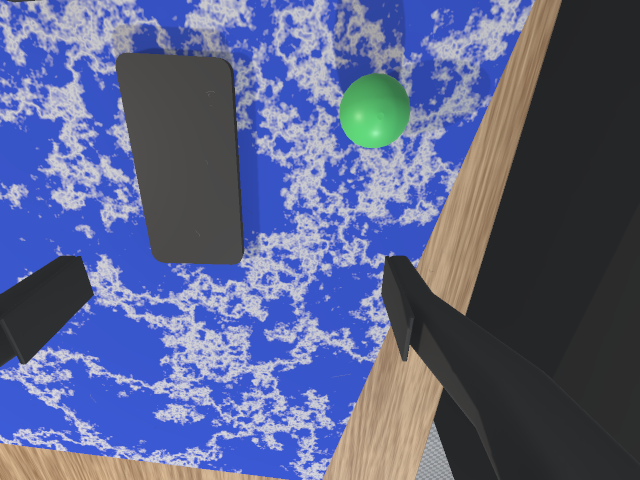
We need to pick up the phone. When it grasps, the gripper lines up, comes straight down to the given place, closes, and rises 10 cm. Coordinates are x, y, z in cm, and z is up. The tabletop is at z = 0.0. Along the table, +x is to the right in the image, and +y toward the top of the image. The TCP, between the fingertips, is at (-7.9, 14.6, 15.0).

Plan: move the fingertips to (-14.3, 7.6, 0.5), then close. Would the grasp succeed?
Yes.

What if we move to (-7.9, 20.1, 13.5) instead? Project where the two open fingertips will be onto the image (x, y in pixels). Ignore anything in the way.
(62, 75) and (388, 79)

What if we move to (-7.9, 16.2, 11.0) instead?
(136, 186) and (367, 187)

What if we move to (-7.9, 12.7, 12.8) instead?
(137, 286) and (368, 286)

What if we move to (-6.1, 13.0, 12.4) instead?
(185, 273) and (411, 273)

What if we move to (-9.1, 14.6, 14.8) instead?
(51, 272) and (342, 272)

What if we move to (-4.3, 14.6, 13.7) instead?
(217, 253) and (478, 253)
